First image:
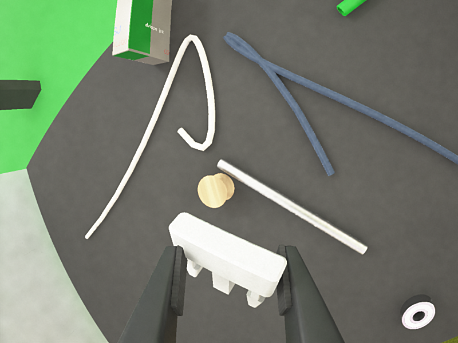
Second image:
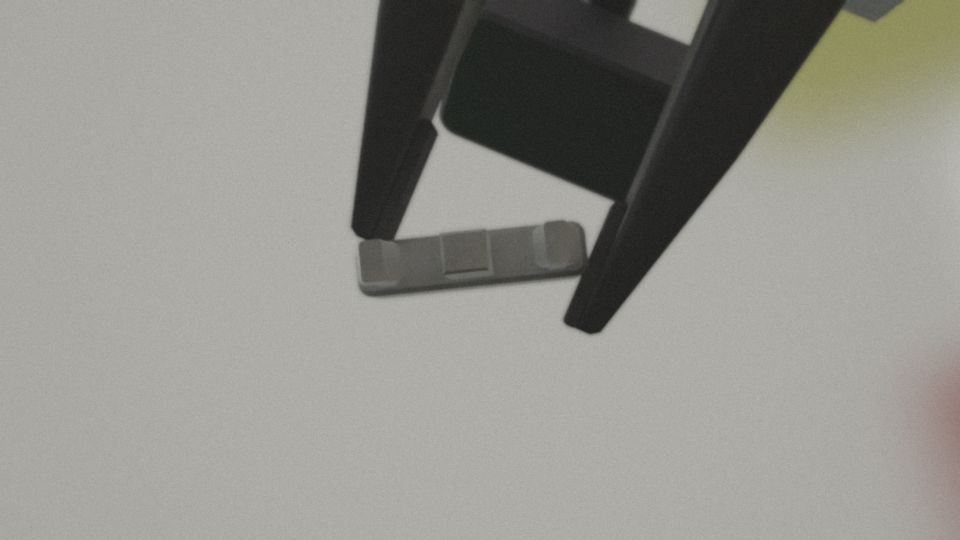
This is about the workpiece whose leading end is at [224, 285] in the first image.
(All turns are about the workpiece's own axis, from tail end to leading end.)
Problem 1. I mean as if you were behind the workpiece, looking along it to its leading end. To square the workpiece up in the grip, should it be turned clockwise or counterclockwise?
counterclockwise

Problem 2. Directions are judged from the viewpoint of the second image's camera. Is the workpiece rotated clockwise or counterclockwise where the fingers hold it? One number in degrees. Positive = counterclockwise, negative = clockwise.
29
